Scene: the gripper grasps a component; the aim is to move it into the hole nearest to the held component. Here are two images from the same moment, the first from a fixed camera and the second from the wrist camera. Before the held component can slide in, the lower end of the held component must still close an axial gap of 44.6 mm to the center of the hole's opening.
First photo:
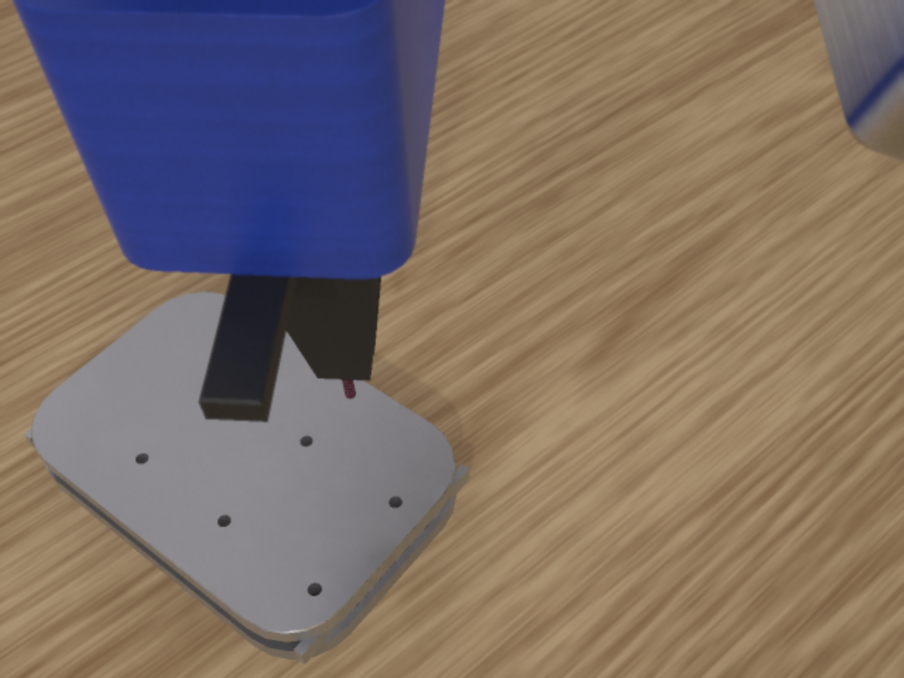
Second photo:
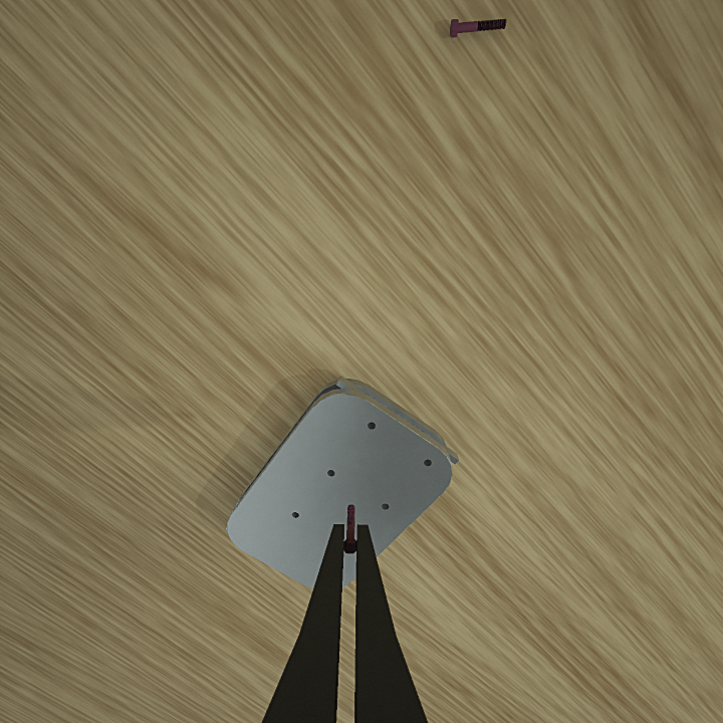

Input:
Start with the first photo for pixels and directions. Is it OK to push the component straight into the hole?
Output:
Not yet. Tilt the component's rear end 4 degrees away from the camera, pivoting on its leading end. Shift the component 8.4 mm right and 7.8 mm toward the camera. Then guide it straight in.
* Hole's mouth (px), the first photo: (395, 502)
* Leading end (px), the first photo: (350, 394)
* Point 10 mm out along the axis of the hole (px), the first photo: (393, 484)
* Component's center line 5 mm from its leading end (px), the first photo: (348, 384)
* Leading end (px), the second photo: (351, 507)
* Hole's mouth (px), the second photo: (371, 425)
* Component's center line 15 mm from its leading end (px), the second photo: (350, 538)
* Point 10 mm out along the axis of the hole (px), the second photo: (370, 437)
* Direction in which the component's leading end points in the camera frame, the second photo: [-0.01, -0.37, 0.93]
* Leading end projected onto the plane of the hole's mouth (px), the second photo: (359, 442)
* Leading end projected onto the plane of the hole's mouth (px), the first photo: (364, 484)
